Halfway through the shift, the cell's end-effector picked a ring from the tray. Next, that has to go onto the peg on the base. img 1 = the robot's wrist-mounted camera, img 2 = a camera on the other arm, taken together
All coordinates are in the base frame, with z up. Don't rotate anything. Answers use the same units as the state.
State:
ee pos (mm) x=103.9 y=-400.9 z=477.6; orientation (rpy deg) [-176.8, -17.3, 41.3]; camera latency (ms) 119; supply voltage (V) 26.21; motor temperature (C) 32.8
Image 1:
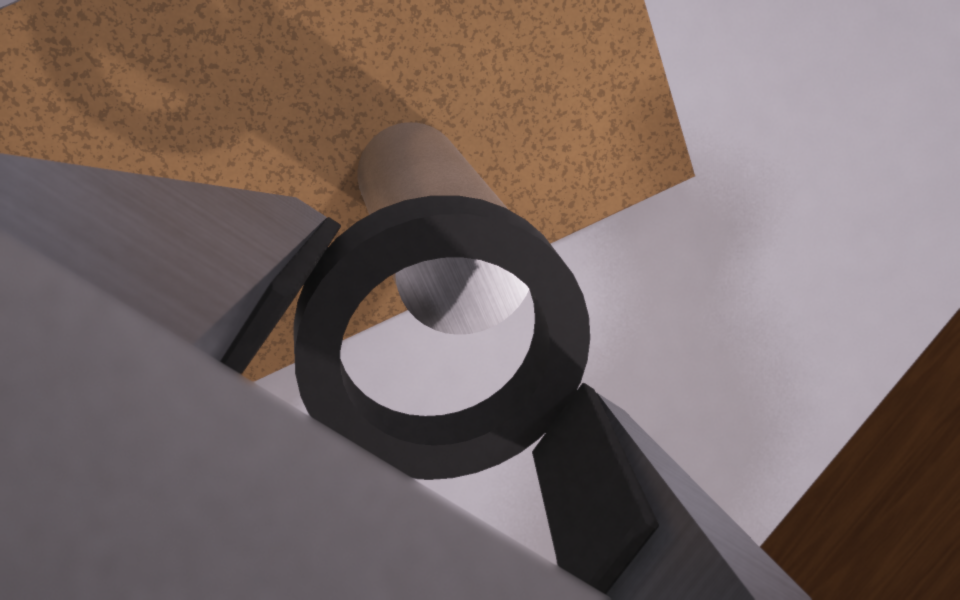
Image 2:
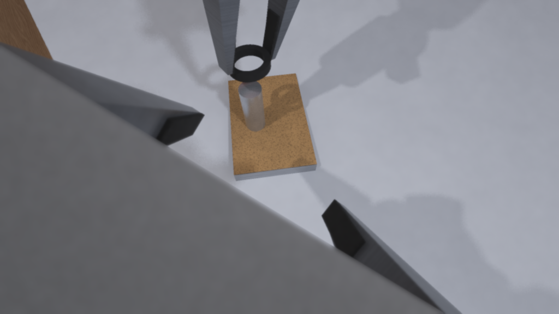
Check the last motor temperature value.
32.8 C
